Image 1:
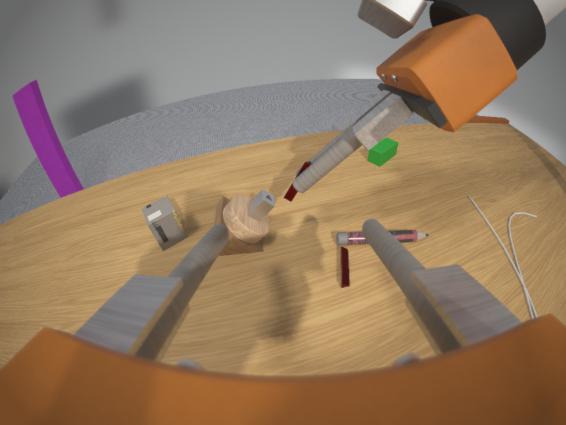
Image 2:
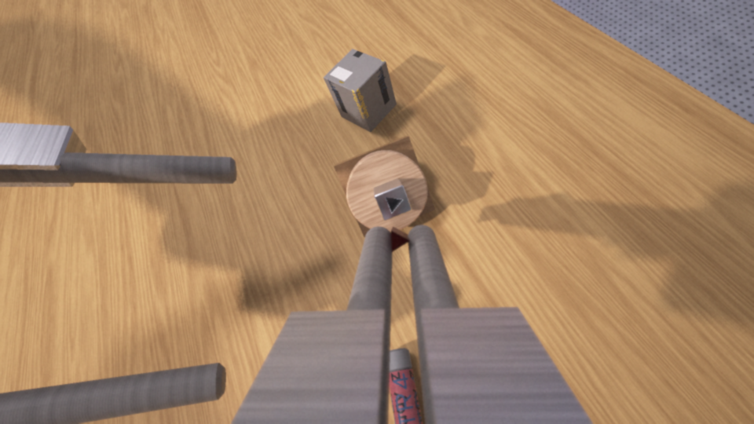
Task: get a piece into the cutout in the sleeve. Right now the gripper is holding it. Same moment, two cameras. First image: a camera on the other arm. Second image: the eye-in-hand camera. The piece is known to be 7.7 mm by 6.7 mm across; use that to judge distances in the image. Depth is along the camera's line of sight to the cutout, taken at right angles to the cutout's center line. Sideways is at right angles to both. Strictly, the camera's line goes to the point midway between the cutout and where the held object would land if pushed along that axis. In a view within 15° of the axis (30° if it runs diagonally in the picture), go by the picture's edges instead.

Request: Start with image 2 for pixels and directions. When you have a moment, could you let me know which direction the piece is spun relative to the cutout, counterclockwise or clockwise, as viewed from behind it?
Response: Clockwise
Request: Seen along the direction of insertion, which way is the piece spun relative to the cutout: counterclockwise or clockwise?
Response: It's spun clockwise.
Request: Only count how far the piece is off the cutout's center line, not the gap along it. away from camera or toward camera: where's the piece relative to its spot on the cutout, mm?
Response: away from camera, 12 mm
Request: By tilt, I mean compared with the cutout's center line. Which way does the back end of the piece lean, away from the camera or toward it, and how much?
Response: Toward the camera, 16 degrees.
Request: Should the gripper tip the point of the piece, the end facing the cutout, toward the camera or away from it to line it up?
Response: Toward the camera
